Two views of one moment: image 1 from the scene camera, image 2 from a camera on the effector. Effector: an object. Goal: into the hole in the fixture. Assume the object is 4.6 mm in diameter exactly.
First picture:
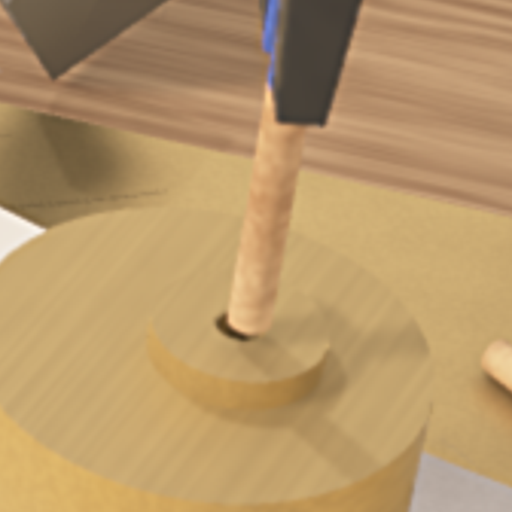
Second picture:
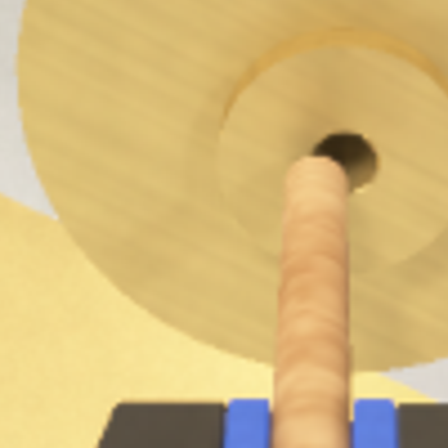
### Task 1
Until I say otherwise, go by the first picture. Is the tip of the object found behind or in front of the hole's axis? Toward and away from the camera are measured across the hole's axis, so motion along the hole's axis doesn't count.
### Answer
In front

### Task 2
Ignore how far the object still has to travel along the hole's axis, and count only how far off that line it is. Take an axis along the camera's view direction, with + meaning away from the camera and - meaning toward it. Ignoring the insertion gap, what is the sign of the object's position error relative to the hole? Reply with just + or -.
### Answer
-
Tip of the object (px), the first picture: (249, 320)
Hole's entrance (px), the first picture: (240, 324)
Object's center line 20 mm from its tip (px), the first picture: (276, 168)
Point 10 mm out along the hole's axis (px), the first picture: (253, 250)
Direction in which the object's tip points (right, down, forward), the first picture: [-0.05, 0.81, 0.58]
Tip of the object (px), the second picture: (315, 184)
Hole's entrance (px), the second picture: (344, 164)
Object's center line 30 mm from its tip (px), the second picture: (312, 413)
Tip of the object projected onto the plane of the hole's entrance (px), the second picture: (316, 170)
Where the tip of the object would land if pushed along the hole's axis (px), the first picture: (246, 337)
